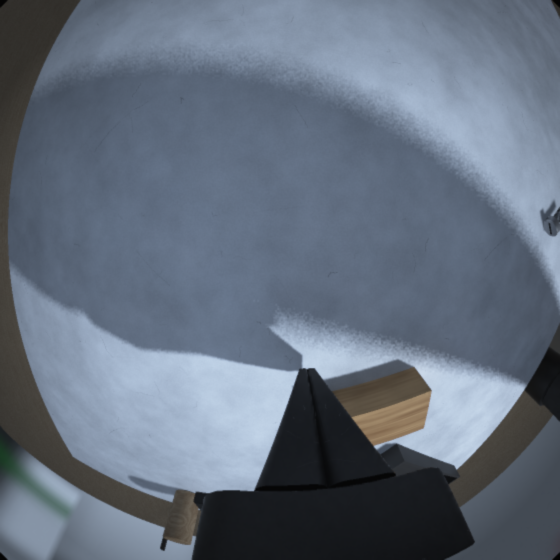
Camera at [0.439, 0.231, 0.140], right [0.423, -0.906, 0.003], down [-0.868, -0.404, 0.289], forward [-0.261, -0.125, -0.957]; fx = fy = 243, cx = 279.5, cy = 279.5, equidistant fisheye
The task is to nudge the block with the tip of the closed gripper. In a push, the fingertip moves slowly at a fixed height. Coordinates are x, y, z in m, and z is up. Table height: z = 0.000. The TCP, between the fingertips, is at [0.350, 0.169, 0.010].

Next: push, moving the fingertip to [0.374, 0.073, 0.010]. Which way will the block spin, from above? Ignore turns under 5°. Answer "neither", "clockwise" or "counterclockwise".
clockwise

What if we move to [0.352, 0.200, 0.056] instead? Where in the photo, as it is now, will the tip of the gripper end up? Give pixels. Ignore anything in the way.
[263, 409]
